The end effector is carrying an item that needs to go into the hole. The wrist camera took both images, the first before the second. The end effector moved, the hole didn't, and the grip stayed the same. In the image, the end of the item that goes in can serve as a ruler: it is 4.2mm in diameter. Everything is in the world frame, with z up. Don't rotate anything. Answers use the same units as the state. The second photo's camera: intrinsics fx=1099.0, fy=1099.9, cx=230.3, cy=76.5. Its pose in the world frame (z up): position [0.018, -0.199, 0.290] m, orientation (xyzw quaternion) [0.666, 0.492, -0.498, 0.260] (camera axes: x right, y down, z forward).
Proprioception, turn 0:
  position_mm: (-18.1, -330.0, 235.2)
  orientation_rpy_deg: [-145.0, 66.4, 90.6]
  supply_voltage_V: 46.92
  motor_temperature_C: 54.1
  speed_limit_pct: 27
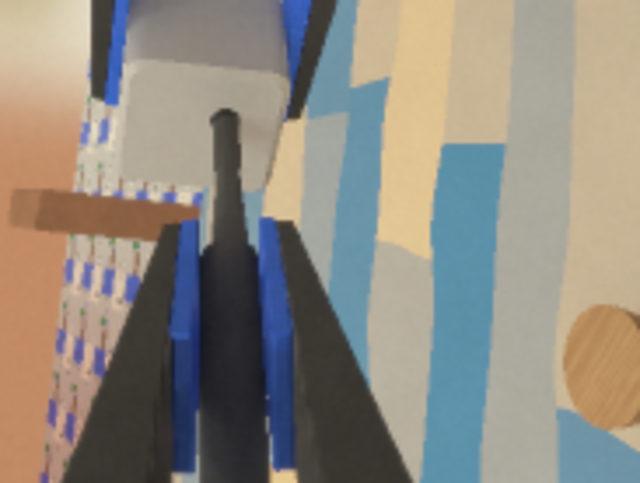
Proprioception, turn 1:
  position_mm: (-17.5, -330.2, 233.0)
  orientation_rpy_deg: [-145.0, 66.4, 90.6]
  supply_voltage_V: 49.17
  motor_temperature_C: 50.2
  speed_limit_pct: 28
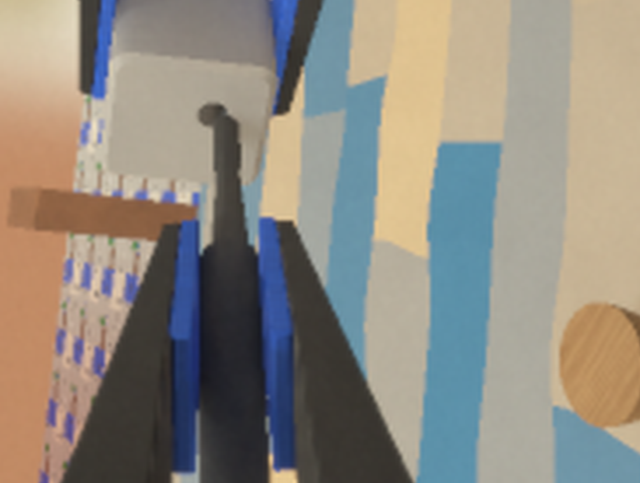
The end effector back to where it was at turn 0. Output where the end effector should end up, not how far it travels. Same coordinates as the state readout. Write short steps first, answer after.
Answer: Now at (-17.5, -330.2, 233.0)
Move by (-0.6, 0.2, 2.2)
x: -17.5 - 0.6 = -18.1
y: -330.2 + 0.2 = -330.0
z: 233.0 + 2.2 = 235.2
=> (-18.1, -330.0, 235.2)
